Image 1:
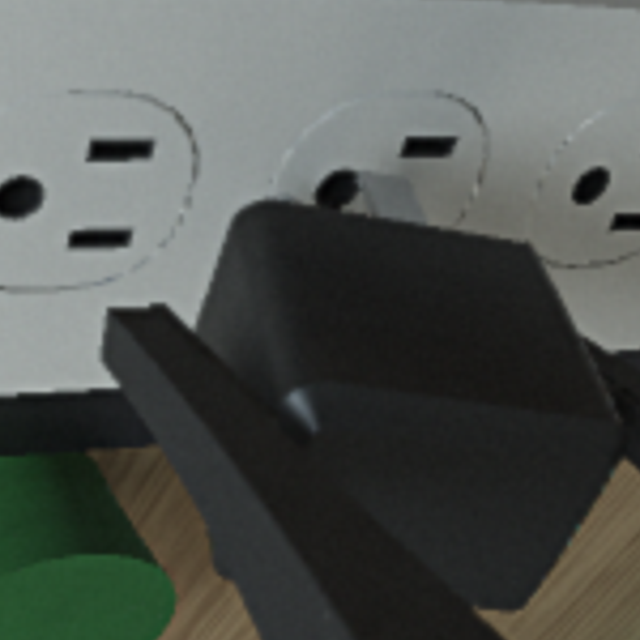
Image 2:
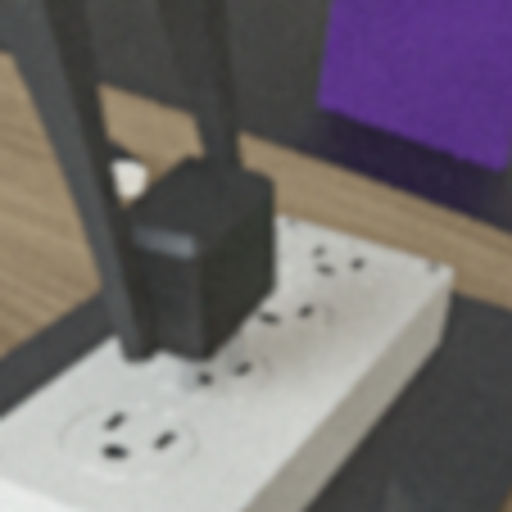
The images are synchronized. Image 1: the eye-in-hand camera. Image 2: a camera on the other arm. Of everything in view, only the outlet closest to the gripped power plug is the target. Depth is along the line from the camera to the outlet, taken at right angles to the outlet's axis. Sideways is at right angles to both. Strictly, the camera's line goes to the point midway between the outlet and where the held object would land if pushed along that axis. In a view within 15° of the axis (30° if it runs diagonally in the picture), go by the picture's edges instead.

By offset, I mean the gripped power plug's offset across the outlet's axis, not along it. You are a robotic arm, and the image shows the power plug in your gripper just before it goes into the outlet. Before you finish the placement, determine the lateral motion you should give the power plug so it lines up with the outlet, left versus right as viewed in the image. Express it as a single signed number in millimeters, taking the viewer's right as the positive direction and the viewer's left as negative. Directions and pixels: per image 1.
+7 mm
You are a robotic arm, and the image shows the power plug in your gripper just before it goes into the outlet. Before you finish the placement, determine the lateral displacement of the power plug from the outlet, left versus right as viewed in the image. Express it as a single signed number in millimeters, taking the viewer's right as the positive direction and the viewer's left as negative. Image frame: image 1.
-7 mm
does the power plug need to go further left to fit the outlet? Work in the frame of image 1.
no
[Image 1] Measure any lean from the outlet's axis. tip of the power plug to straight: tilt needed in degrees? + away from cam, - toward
-11.6°
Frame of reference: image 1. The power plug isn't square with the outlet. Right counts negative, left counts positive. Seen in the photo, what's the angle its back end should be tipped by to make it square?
-5.9°
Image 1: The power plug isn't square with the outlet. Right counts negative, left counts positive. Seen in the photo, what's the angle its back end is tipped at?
5.9°
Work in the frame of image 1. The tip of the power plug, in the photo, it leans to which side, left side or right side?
right
